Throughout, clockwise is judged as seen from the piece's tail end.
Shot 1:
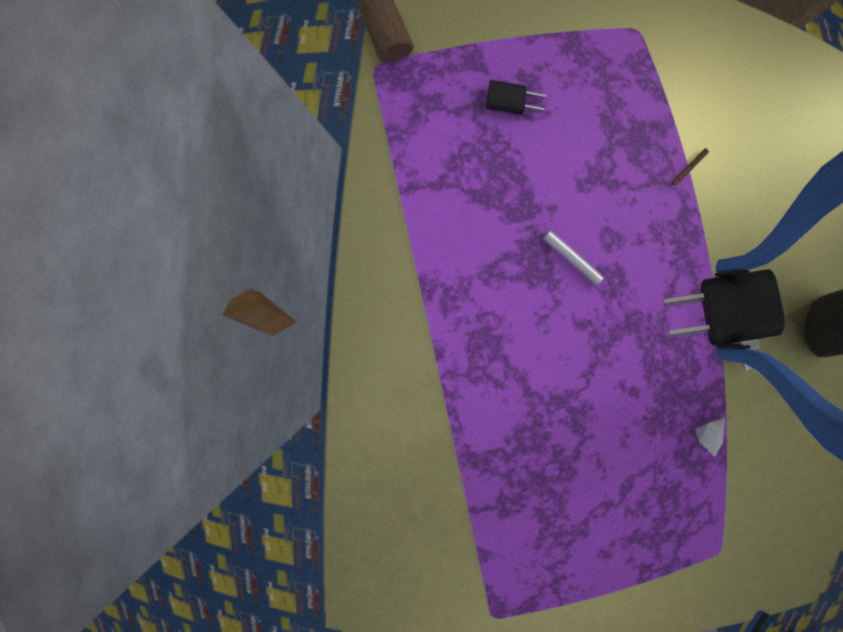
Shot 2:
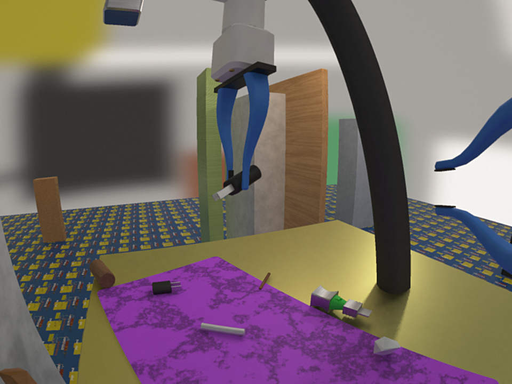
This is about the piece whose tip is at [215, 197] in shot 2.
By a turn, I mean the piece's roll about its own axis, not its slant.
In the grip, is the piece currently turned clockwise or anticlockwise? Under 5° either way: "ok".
Clockwise

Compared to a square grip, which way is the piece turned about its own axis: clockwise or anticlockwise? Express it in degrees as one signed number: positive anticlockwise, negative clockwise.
-15
